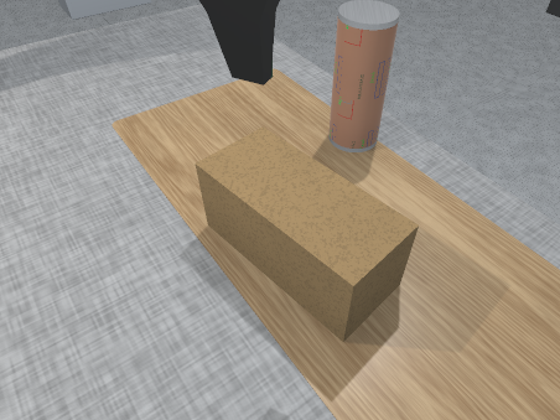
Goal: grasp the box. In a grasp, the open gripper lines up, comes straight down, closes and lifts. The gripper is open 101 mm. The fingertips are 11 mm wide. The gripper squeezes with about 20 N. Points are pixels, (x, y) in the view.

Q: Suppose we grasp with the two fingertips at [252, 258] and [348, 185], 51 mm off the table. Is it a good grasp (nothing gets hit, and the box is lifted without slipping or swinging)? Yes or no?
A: Yes
